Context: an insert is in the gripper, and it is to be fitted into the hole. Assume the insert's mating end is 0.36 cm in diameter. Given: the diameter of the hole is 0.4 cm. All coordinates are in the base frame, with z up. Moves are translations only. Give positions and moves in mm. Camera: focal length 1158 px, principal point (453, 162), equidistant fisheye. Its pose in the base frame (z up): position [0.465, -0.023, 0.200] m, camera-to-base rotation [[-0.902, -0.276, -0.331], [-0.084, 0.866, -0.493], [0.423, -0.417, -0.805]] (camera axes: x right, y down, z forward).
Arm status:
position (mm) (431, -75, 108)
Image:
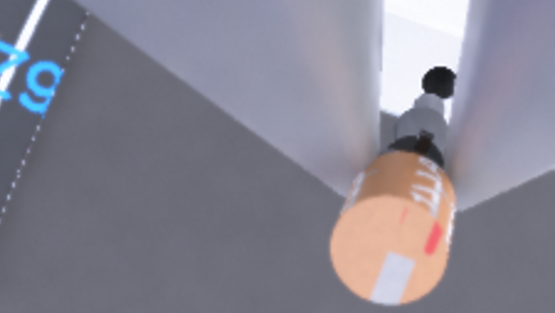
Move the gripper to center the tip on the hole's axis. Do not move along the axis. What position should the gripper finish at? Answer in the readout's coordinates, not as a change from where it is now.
(430, -75, 108)
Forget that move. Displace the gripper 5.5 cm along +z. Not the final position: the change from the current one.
(0, 0, 55)
